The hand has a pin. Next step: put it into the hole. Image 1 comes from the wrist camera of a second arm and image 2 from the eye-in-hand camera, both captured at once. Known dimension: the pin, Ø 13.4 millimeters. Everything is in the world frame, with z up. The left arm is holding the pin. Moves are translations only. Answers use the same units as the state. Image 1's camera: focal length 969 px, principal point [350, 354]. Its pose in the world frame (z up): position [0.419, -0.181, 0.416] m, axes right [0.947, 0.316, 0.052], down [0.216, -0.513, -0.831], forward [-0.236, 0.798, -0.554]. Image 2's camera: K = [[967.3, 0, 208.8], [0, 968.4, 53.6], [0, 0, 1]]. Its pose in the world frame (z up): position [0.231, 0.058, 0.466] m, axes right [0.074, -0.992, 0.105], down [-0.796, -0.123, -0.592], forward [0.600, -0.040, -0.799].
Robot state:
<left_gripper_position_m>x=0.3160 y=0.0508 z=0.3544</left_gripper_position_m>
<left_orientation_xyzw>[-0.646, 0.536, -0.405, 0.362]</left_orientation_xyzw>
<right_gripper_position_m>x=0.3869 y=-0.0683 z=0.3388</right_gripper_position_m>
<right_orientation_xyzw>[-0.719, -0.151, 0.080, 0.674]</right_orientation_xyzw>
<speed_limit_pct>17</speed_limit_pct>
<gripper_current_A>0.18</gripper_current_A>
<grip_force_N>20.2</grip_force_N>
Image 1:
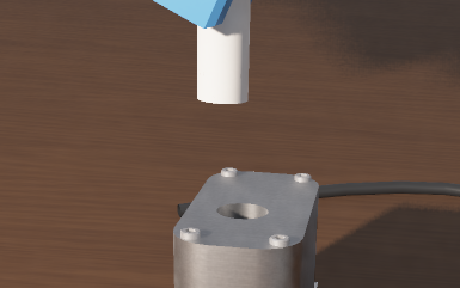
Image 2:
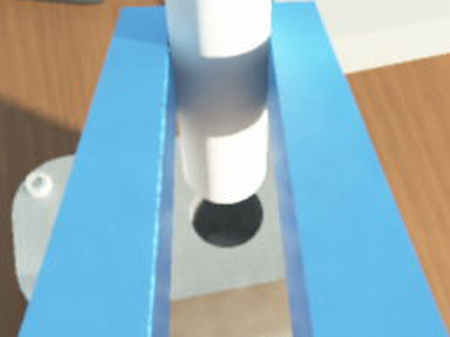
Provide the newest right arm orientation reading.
[-0.719, -0.151, 0.080, 0.674]
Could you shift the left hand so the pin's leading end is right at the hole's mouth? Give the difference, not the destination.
x=0.0069 y=-0.0035 z=-0.0295
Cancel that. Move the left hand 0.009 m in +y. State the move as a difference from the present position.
x=0.0000 y=0.0090 z=0.0000
